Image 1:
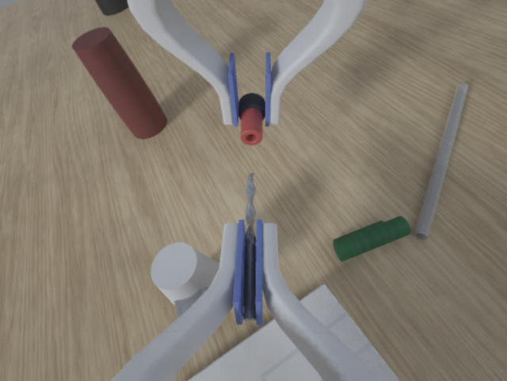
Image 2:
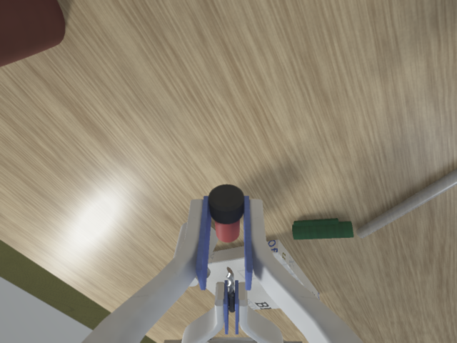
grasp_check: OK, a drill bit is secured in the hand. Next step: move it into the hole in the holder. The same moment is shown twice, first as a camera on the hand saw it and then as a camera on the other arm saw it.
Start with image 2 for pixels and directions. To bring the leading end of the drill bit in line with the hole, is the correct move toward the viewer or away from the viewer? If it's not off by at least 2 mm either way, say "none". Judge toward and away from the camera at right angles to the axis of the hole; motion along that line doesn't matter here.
Away

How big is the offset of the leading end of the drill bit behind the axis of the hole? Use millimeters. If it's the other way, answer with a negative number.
-5.2

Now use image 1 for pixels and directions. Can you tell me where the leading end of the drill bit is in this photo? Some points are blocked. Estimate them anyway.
(250, 175)

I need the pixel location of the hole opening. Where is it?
(251, 138)

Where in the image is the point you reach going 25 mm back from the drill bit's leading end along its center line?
(250, 234)

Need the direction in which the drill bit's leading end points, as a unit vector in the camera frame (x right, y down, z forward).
[0.00, -0.86, 0.52]

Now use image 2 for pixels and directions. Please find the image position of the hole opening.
(227, 232)

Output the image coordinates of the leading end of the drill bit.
(229, 270)

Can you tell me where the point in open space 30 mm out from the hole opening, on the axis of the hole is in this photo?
(229, 266)

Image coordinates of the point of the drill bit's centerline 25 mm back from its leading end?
(230, 291)

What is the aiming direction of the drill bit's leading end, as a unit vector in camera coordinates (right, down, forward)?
[-0.03, -0.72, -0.69]

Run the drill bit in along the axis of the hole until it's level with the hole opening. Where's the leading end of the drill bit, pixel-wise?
(228, 243)

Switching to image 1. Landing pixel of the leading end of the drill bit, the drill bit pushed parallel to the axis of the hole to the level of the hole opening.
(251, 130)

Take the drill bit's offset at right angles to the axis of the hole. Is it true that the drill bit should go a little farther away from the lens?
Yes

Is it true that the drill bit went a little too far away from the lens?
No
